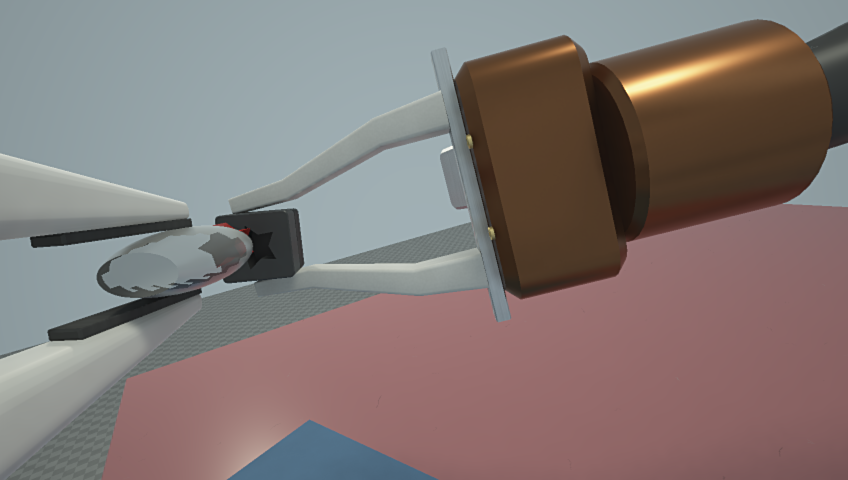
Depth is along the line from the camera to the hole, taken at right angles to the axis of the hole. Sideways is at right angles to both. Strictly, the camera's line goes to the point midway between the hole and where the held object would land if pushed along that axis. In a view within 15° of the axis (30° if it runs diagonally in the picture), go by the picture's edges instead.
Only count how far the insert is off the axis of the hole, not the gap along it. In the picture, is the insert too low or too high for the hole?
It's too high in the picture.
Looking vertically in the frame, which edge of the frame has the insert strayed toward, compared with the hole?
The top edge
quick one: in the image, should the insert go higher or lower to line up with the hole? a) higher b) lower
b
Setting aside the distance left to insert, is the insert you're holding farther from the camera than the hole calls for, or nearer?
Farther
